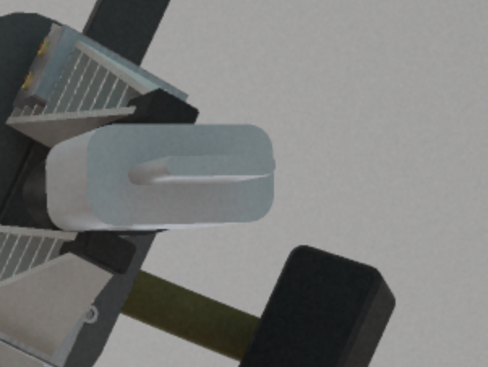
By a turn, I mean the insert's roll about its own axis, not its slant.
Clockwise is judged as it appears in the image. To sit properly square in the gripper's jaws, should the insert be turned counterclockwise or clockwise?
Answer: Clockwise
